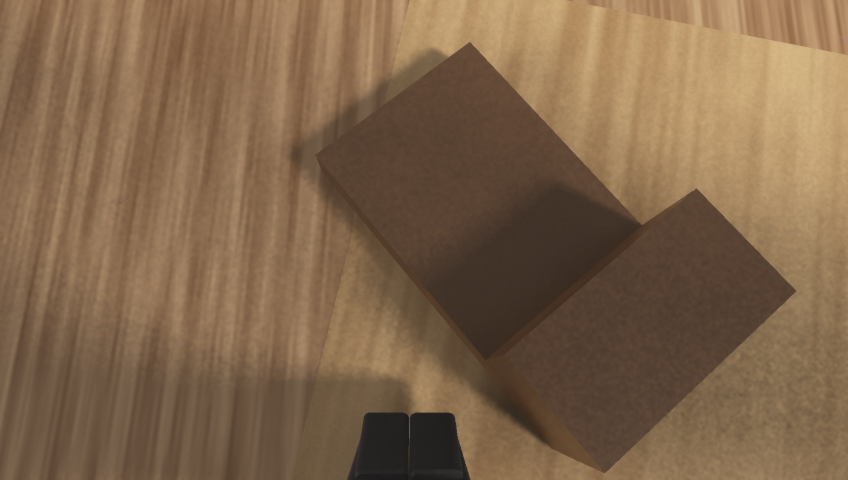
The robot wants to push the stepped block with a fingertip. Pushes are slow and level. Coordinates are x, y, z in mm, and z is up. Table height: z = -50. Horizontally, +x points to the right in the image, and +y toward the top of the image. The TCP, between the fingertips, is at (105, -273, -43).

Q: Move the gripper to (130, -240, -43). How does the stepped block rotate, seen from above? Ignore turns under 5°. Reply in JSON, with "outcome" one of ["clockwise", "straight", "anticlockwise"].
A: {"outcome": "straight"}
